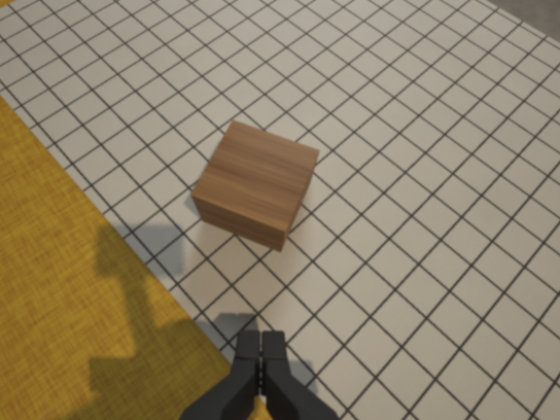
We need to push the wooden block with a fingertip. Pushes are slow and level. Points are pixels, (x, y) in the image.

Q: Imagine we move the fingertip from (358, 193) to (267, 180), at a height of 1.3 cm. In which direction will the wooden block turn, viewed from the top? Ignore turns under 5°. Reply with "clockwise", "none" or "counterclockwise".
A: counterclockwise
